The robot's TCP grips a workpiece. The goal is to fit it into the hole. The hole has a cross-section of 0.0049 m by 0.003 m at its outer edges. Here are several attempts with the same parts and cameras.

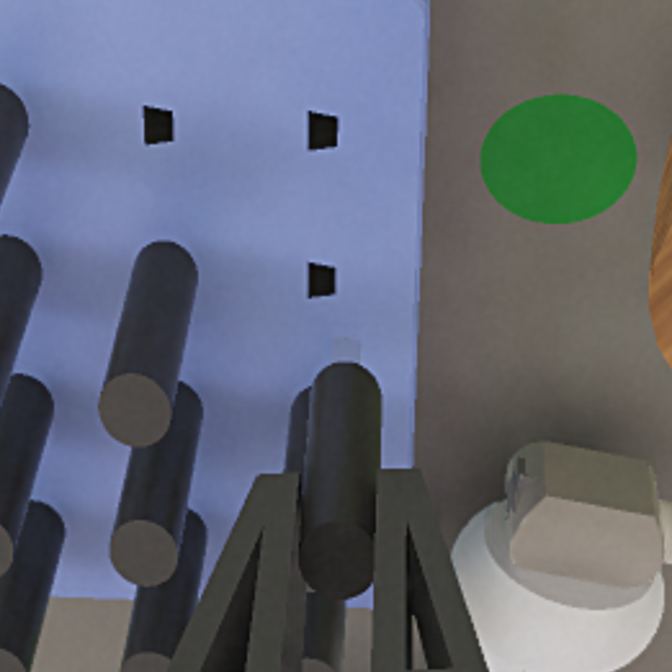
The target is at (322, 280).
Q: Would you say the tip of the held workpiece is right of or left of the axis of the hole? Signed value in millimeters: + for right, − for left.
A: 3
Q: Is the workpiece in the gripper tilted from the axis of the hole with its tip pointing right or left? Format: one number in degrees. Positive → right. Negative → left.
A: -1

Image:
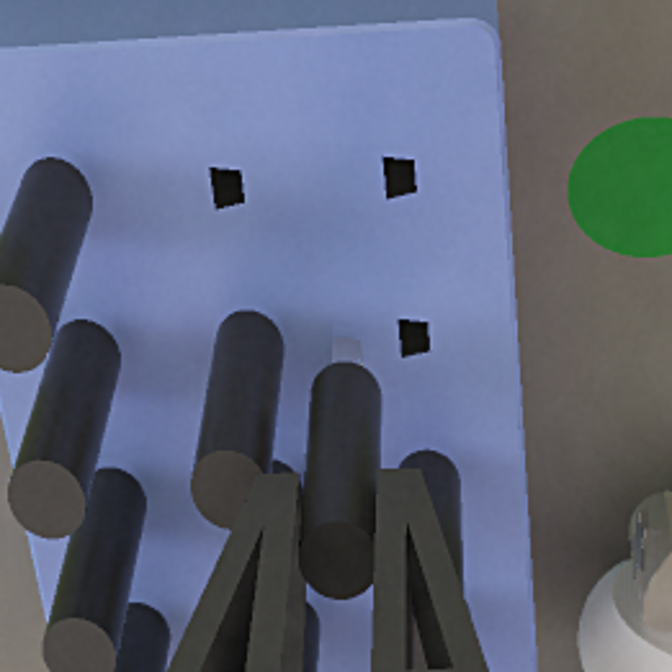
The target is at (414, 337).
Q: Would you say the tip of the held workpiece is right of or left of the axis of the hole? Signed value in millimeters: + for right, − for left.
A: -7
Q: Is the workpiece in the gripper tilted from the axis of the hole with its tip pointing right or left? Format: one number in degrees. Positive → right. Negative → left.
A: 0
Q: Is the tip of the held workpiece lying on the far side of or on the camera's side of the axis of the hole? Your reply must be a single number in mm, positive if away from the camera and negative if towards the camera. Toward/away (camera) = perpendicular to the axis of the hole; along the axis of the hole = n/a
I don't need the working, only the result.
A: 1

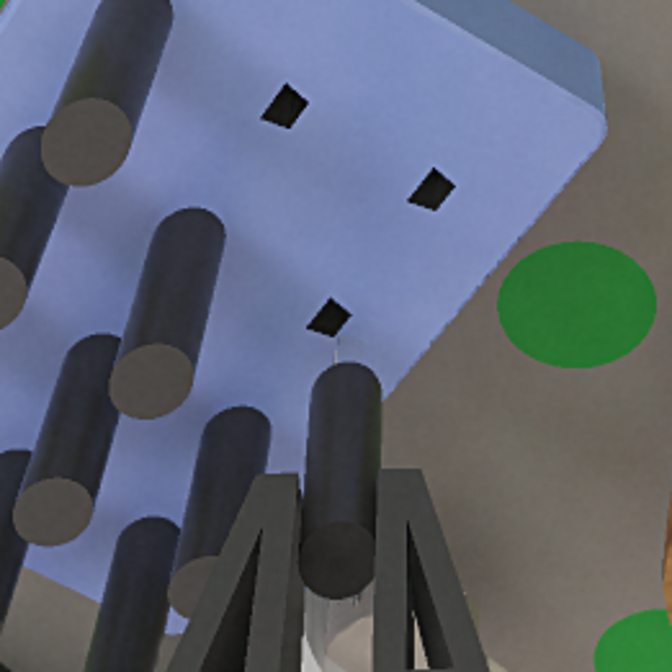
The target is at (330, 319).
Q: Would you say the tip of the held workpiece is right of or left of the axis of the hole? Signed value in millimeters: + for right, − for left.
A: 2
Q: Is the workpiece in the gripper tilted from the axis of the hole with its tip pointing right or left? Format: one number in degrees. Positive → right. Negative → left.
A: -2
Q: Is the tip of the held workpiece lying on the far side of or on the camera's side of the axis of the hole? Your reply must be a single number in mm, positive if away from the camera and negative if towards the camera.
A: 2

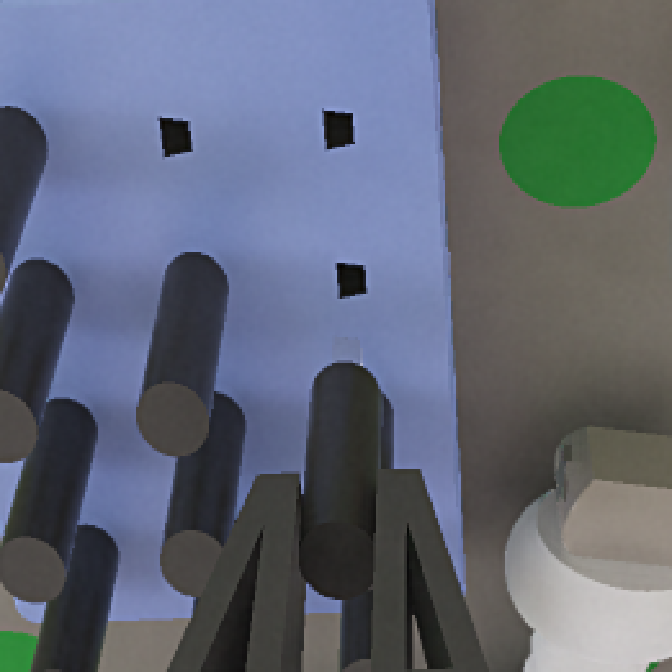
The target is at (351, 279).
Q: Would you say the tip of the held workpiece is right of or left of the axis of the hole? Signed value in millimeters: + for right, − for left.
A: 0
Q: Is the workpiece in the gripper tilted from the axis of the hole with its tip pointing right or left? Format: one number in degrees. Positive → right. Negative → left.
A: 0
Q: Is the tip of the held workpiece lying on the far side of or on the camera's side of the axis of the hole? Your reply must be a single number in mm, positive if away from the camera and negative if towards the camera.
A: 0

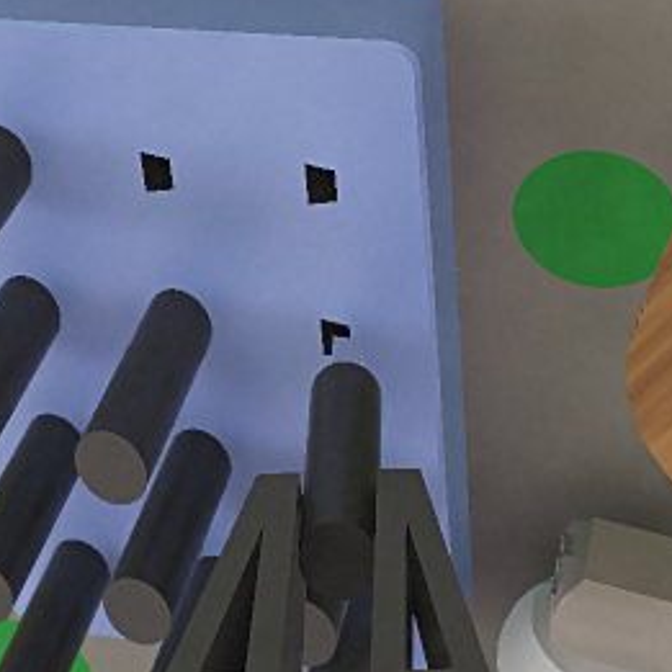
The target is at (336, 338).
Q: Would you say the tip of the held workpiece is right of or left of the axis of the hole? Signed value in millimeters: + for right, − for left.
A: 2
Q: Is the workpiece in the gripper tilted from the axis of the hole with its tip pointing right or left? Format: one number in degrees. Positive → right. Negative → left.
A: -10
